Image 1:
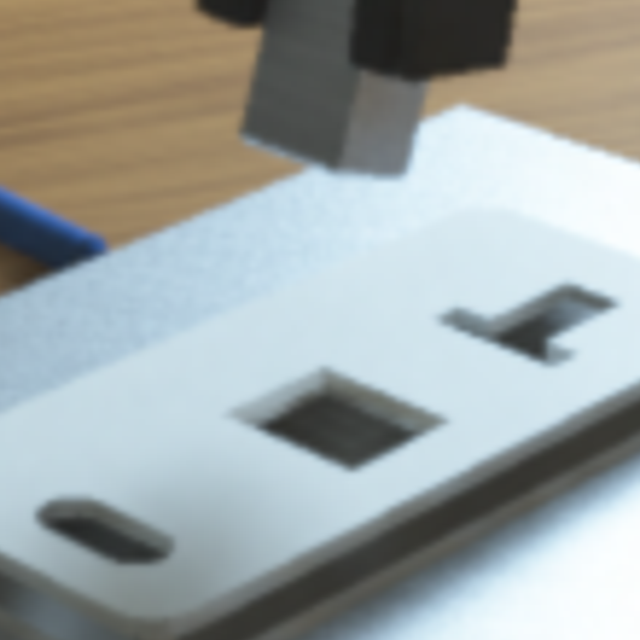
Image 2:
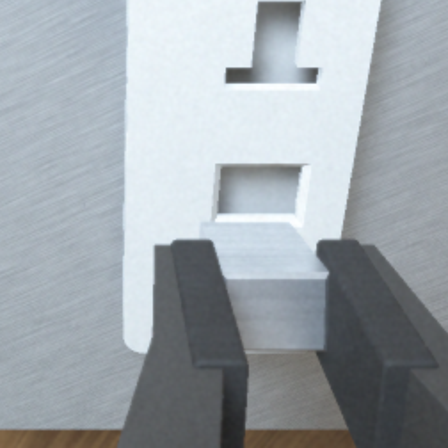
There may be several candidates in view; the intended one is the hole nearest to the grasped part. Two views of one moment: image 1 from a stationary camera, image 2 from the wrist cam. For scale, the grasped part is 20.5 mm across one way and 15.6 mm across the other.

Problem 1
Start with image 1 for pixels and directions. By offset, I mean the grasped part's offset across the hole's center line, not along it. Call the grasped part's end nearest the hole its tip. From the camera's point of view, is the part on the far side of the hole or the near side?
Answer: The far side
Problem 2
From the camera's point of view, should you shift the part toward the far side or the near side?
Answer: The near side
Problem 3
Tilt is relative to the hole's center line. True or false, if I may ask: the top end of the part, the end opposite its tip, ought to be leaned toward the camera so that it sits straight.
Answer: True
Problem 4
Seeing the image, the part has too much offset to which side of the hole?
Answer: The left
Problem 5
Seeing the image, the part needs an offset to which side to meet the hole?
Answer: The right
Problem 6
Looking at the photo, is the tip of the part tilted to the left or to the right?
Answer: To the left.
